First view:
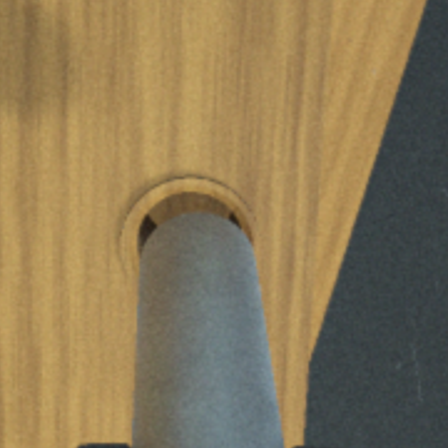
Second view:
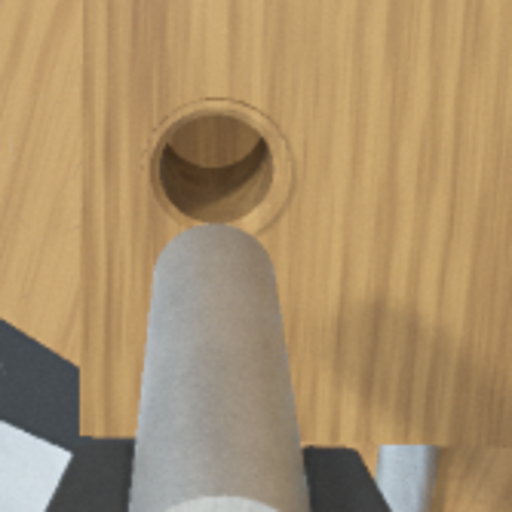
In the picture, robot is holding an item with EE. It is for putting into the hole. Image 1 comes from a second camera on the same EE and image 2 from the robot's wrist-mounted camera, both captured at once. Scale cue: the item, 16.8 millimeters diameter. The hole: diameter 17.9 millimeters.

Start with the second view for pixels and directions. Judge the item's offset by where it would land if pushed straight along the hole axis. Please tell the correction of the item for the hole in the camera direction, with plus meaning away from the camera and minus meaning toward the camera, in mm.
-6.7 mm
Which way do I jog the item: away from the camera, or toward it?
toward
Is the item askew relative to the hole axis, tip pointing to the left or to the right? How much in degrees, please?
right, 0.4°
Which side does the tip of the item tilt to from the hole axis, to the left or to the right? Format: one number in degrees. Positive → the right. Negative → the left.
0.4
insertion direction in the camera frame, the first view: [0.00, -0.38, 0.92]
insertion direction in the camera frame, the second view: [0.00, -0.40, 0.92]
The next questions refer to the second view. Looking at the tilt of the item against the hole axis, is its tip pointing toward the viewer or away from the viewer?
away
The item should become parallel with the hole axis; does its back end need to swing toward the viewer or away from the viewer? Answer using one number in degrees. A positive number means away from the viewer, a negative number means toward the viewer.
3.1
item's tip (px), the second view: (214, 282)
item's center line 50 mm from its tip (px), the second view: (217, 418)
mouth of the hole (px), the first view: (190, 246)
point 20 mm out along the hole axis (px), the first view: (191, 285)
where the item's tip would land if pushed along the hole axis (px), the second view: (210, 213)
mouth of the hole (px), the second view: (216, 172)
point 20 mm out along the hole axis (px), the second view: (219, 210)
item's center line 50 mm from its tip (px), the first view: (206, 429)
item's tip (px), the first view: (197, 267)
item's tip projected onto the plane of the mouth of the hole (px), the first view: (195, 206)
